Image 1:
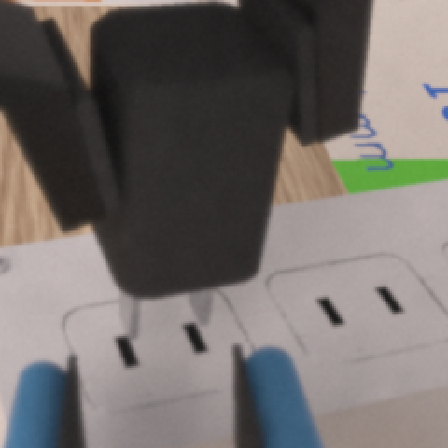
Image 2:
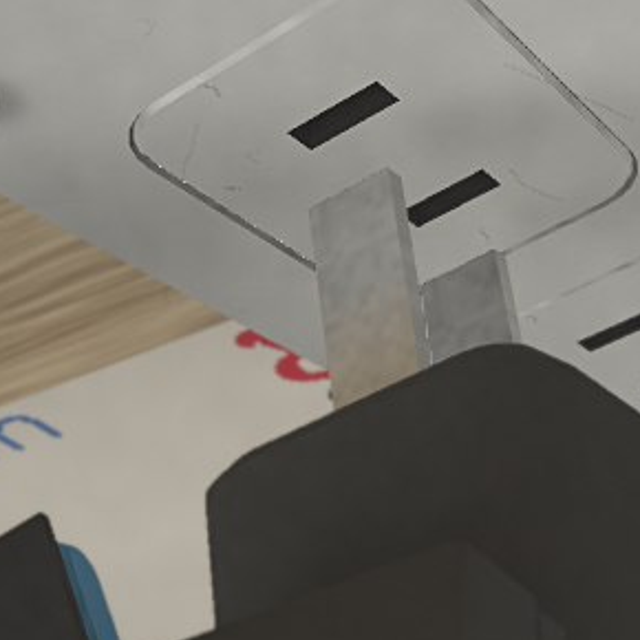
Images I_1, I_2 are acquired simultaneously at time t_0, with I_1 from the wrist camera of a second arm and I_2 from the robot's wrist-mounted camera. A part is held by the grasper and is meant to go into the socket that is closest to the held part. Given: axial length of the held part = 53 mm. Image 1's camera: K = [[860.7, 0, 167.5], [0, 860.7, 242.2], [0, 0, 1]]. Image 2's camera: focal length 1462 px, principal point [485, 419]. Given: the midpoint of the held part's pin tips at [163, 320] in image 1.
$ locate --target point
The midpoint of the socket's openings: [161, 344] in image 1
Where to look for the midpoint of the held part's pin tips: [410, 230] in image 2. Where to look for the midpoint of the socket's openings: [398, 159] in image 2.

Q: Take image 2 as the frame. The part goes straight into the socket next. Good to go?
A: Yes. It's lined up and straight, so guide it straight in.
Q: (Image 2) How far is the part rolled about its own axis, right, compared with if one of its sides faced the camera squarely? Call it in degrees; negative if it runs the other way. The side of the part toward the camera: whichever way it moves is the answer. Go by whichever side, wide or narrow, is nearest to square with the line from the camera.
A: -30
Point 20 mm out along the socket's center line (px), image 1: [170, 259]
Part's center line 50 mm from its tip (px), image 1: [189, 59]
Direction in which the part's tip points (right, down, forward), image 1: [-0.07, 0.76, 0.65]
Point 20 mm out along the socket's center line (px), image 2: [441, 414]
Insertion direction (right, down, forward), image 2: [-0.16, -0.88, 0.45]
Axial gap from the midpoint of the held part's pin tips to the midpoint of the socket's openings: 5.9 mm
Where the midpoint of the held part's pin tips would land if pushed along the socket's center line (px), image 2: [398, 159]
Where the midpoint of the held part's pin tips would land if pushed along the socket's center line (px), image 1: [161, 344]
